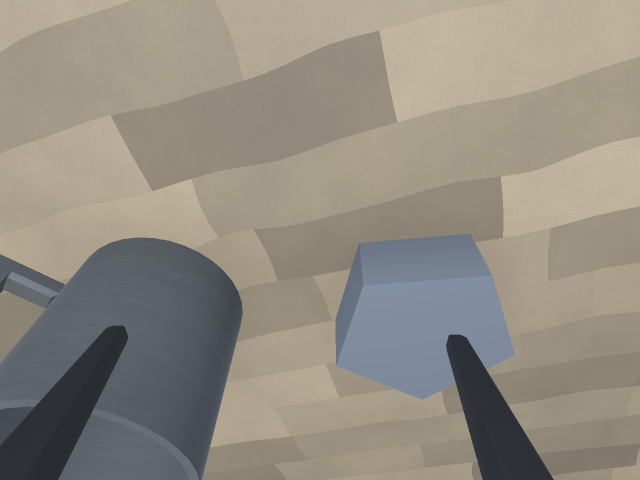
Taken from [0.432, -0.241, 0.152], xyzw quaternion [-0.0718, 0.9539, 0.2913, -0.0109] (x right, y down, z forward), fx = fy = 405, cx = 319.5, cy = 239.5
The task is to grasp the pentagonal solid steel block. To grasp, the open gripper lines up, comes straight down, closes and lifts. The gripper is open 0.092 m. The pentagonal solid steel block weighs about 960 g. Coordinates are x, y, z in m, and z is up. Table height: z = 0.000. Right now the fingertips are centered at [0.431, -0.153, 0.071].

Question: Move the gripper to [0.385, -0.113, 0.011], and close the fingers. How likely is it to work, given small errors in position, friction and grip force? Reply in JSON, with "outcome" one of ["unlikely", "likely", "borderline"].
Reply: {"outcome": "unlikely"}

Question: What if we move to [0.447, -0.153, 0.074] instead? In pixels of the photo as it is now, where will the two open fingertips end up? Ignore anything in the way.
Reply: [62, 334] and [393, 343]

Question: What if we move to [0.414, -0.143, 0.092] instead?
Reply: [162, 424] and [516, 434]
